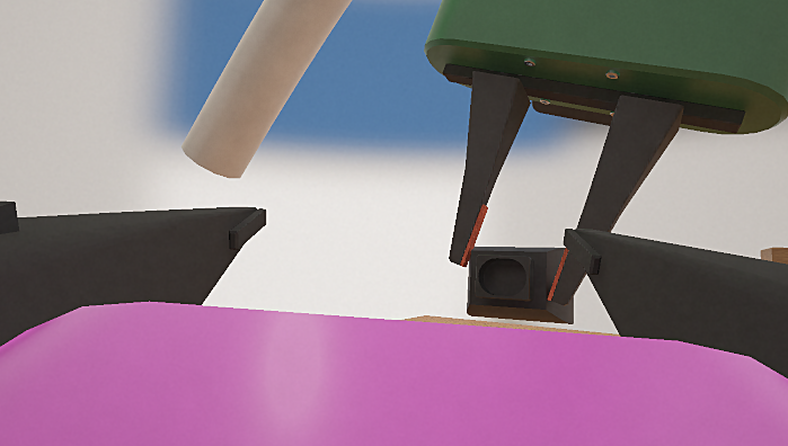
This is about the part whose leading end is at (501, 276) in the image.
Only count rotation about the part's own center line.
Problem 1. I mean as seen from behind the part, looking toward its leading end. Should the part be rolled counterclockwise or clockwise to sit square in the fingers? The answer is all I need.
counterclockwise

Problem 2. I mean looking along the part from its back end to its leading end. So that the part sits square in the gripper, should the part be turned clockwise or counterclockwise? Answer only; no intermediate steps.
counterclockwise
